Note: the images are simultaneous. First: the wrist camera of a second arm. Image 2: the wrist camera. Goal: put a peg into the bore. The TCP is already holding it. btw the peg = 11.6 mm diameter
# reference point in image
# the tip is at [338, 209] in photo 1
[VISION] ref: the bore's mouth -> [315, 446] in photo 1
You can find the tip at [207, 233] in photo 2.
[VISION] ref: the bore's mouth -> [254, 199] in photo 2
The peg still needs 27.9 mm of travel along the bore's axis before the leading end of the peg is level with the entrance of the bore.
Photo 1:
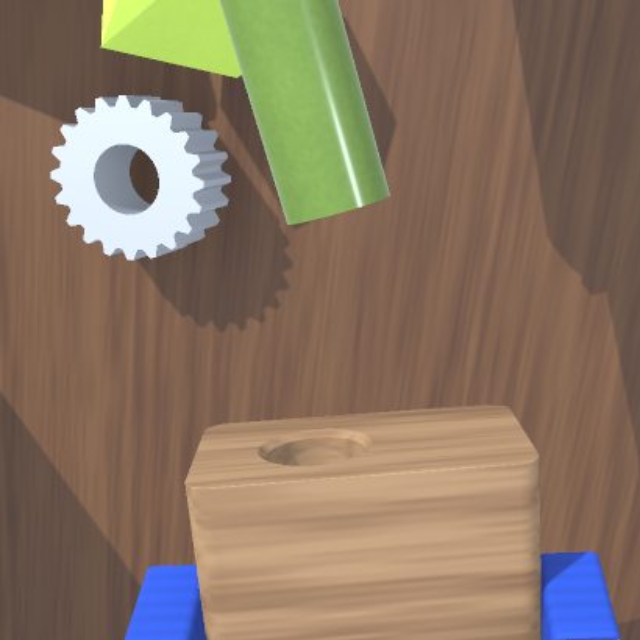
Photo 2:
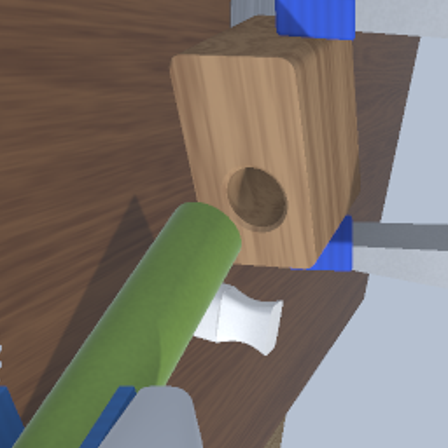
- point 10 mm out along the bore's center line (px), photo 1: [308, 365]
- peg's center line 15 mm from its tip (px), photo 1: [297, 67]
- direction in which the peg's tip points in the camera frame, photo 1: [0.26, 0.92, 0.31]
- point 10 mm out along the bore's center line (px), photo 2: [236, 218]
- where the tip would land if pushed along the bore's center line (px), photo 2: [263, 175]
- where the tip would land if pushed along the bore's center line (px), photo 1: [356, 450]
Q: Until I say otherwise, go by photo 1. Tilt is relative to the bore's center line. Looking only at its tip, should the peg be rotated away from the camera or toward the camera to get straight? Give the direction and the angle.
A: Away from the camera, 2°
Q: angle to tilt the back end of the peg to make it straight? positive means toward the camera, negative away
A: +2°
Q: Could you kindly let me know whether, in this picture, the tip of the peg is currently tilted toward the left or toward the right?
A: The tip is tilted toward the right.
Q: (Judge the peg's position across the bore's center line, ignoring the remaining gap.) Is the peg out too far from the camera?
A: No
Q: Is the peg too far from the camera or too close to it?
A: Too close to the camera, by 3 mm.
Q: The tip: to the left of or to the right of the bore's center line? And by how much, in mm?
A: right, 5 mm
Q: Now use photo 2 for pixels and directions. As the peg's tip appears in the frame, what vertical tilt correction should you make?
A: Tip tilted down
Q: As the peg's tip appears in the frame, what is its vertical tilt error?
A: Tip tilted up
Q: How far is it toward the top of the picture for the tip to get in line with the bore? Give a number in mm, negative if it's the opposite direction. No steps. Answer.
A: -5
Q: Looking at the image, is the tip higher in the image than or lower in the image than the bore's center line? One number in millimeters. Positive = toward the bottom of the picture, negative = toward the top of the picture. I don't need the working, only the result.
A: -5
